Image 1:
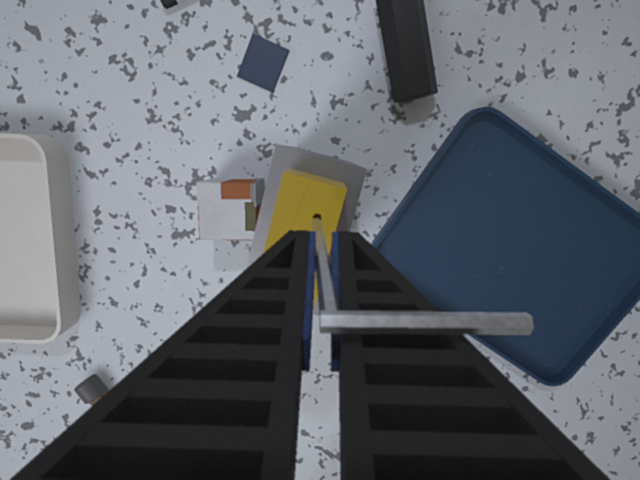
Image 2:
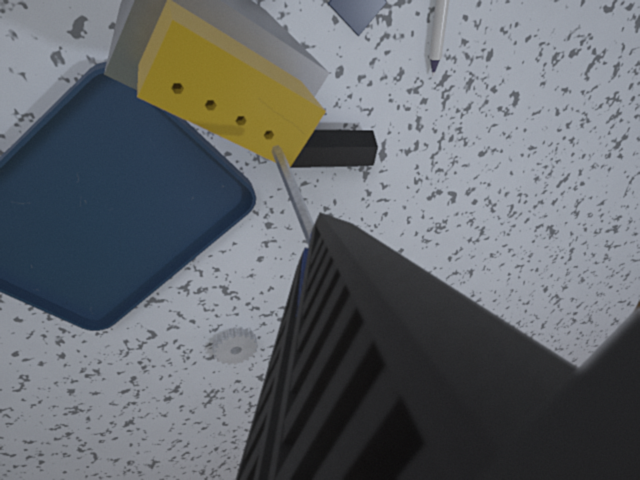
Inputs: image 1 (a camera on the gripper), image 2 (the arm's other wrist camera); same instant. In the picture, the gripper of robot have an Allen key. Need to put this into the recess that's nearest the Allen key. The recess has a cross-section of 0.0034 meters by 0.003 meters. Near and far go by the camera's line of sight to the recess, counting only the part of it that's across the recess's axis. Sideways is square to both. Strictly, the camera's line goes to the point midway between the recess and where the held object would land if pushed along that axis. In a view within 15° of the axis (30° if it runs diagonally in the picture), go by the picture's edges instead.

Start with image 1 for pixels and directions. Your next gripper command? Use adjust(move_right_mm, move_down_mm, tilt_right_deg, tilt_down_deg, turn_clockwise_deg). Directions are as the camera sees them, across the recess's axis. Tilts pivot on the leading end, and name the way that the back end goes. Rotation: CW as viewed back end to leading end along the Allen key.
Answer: adjust(0.0, 0.0, -3, -1, 14)
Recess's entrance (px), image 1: x=317, y=217
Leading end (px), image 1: x=316, y=222
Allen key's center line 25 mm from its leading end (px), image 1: x=318, y=238
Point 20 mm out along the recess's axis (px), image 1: x=315, y=227
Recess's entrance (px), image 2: x=268, y=135
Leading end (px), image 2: x=276, y=149
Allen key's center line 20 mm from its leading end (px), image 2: x=291, y=186
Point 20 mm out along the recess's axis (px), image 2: x=284, y=165
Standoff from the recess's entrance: 10 mm
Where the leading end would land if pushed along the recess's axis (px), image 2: x=269, y=135
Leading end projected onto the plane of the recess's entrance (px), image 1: x=317, y=217
